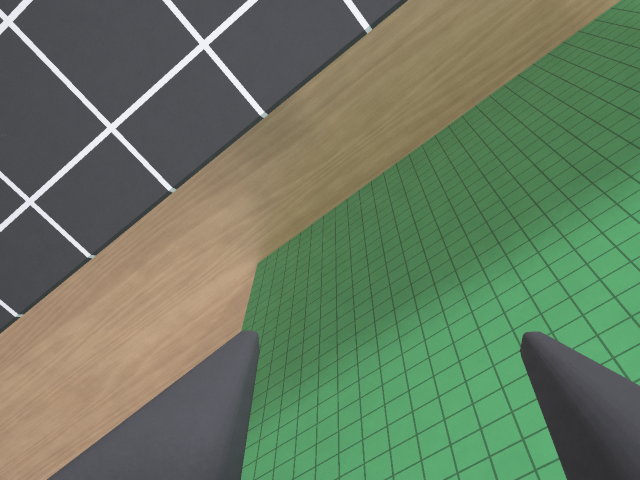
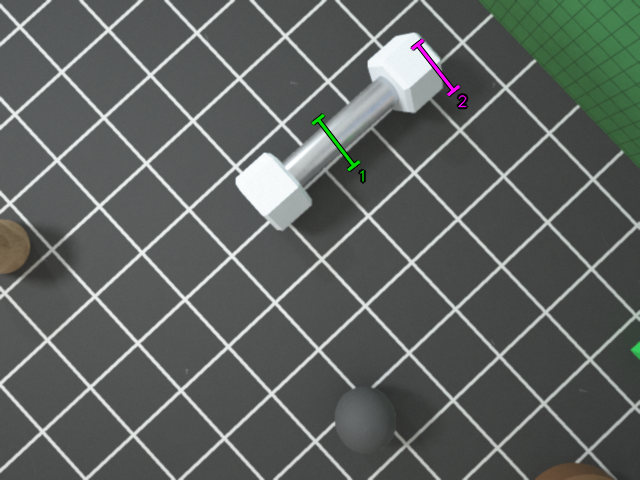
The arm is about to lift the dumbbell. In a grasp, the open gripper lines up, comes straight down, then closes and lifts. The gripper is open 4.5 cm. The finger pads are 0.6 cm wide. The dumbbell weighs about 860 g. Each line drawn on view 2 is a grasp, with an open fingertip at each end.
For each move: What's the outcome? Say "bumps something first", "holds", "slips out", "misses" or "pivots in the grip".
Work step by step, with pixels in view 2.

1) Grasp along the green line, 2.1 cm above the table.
Open fingertips: [318, 119] and [353, 165]
Way in: clear.
The fingers overlap it by 1.4 cm from their tips.
Width at the pads: 2.3 cm
Once gripped, the pads press on it about 5° from head-on.
Weight: about 860 g
Center of mass: [339, 132], 0.6 cm horizontally from the middle of where it's gripped
The pads can hold that.
Answer: holds
